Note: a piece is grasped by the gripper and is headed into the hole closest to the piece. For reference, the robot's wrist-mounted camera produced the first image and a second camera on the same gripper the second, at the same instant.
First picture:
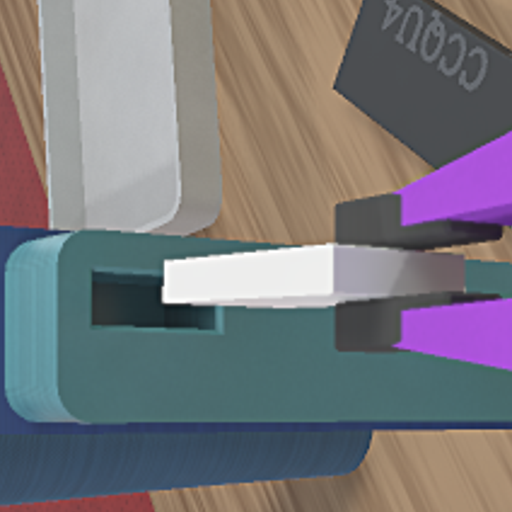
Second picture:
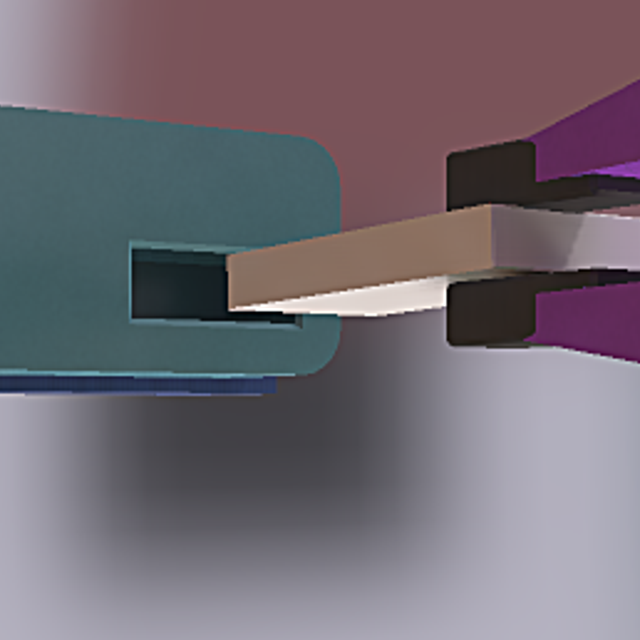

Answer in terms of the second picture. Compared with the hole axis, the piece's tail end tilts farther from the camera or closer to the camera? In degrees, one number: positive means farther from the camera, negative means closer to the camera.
3.7

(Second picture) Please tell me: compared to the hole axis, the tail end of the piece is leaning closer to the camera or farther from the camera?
farther

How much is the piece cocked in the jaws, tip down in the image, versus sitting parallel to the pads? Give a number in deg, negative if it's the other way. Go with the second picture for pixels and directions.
2.3

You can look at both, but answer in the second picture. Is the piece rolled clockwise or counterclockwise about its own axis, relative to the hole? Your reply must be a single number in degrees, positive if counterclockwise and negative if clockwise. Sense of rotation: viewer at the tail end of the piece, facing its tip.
0.0
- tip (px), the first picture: [224, 285]
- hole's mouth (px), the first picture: [158, 301]
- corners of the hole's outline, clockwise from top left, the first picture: [94, 270], [219, 278], [219, 329], [94, 325]
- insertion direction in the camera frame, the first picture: [-0.58, 0.00, 0.81]
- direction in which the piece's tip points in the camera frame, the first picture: [-0.53, -0.04, 0.85]
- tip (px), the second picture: [301, 286]
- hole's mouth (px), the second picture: [218, 286]
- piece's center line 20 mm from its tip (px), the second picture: [421, 266]
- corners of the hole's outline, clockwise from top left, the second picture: [134, 246], [297, 256], [297, 323], [134, 317]
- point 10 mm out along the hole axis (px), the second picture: [264, 280]
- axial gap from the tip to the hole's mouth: 18 mm
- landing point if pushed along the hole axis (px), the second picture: [217, 296]
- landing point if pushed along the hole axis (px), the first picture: [159, 293]
